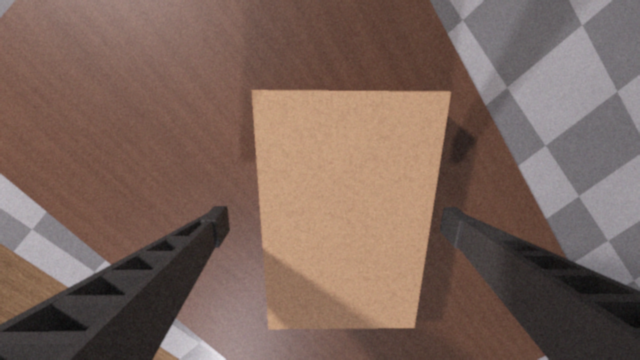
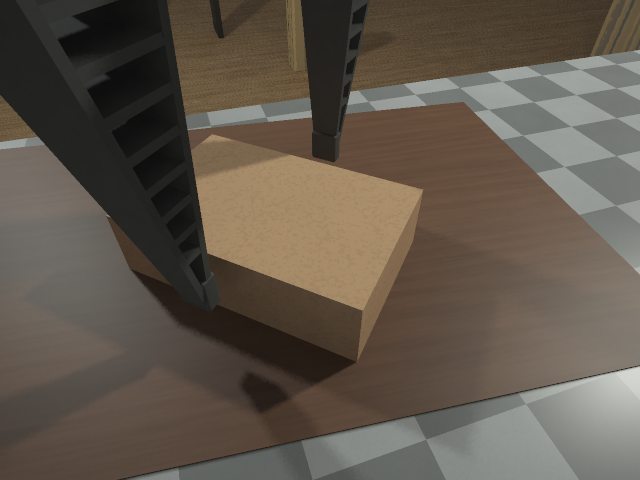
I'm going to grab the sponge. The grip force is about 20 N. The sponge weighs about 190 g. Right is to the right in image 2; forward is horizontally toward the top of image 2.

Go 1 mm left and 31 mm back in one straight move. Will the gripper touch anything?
Yes
